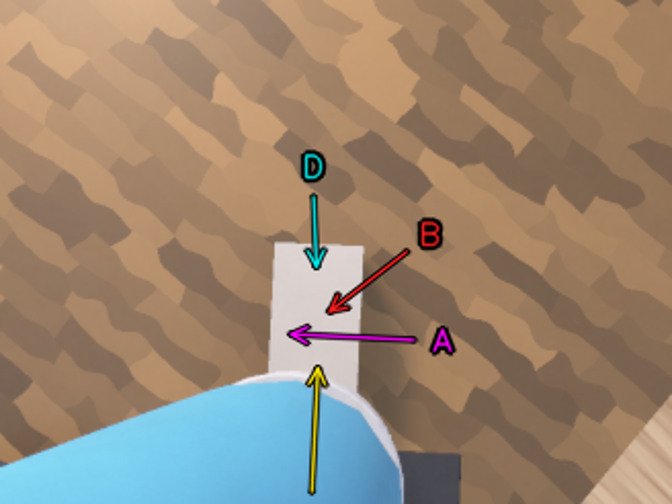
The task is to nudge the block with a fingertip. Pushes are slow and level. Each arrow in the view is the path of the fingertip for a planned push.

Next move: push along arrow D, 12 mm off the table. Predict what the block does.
It slides along with almost no turn.

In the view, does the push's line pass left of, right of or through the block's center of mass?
Through it

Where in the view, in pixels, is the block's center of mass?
(317, 321)

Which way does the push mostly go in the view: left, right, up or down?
down
